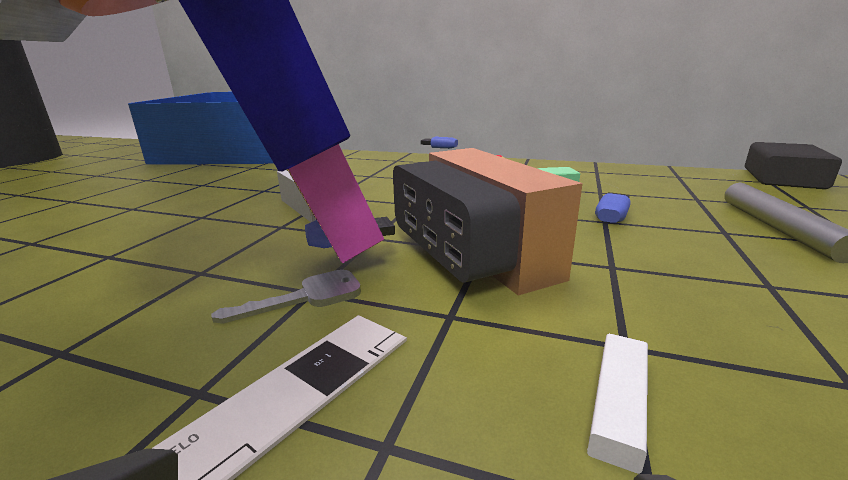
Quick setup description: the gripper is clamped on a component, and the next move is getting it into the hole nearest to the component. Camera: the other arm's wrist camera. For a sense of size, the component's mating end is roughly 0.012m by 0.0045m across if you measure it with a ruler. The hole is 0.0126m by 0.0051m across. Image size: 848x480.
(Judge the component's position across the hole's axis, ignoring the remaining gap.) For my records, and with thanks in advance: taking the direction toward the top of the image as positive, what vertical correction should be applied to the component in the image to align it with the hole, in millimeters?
+0.8 mm
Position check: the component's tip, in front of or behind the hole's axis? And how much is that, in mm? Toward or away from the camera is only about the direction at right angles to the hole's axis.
behind, 1.2 mm
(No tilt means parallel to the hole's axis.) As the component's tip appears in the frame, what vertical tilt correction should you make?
Tip tilted up
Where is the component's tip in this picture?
(391, 225)
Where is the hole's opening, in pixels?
(410, 220)
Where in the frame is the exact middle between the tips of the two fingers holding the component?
(354, 238)
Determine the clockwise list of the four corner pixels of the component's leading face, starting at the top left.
(387, 216), (395, 225), (395, 234), (387, 225)
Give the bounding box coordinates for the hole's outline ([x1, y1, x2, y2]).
[405, 210, 416, 229]
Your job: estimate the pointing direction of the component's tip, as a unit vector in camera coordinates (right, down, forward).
[0.93, -0.12, 0.35]
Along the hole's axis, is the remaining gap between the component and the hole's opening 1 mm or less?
no
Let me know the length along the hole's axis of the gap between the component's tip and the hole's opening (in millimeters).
9.4 mm
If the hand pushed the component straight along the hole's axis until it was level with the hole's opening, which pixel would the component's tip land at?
(409, 221)
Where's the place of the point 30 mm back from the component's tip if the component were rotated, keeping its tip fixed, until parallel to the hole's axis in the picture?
(325, 237)
